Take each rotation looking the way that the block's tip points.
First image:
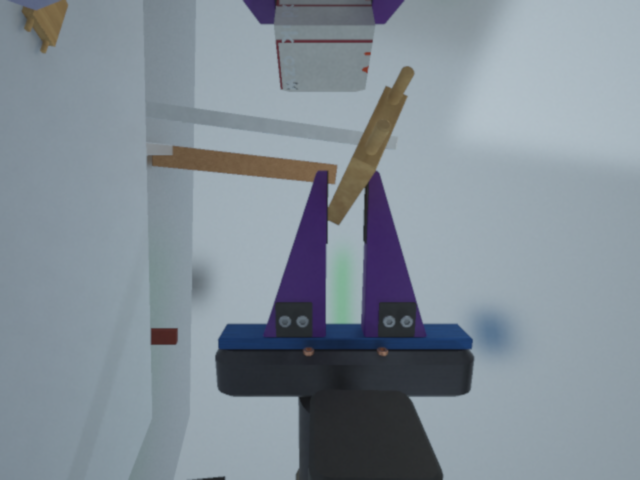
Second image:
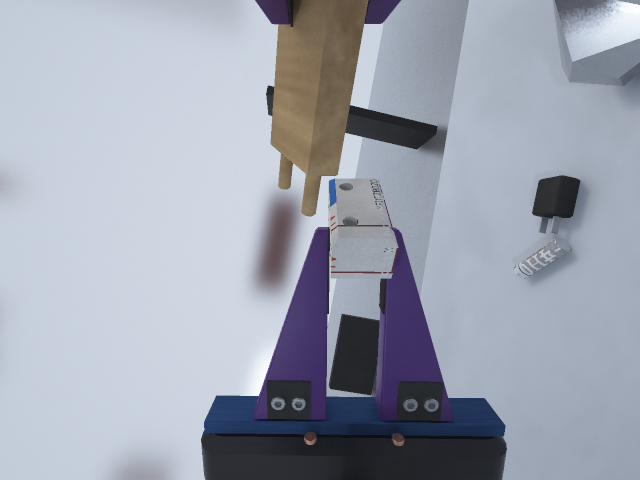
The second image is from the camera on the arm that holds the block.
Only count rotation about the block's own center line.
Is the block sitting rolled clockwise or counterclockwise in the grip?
counterclockwise
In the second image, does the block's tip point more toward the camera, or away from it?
away
